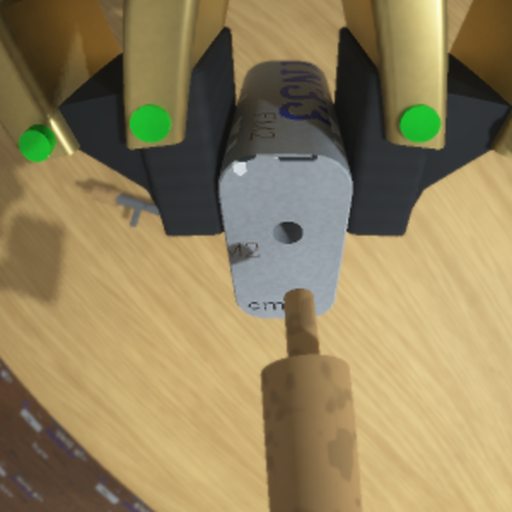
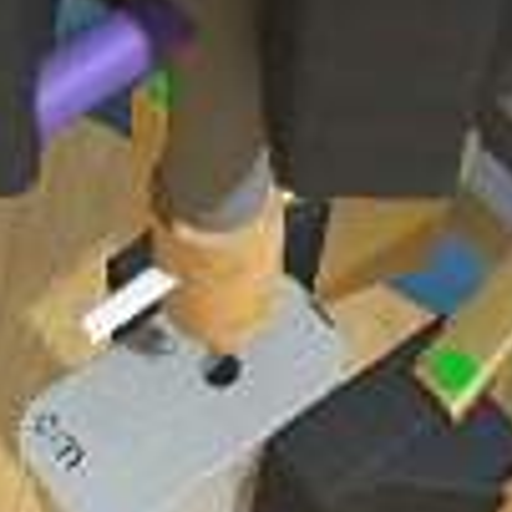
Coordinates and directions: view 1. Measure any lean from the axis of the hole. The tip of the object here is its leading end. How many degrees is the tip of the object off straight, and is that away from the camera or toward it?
5°, toward the camera

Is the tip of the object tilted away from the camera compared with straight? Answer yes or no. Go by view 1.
no

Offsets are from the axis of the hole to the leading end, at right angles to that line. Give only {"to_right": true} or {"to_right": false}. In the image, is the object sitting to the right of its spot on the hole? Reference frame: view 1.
{"to_right": true}

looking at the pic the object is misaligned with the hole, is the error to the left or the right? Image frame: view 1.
to the right

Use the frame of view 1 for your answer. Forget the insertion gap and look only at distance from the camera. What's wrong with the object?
Too far from the camera.

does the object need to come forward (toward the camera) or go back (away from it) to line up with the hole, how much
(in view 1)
forward, 1 mm

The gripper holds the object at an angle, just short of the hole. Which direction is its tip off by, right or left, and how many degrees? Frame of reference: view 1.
Left, 3 degrees

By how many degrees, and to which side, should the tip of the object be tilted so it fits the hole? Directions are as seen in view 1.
3° to the right

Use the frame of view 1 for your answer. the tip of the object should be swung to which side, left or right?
right
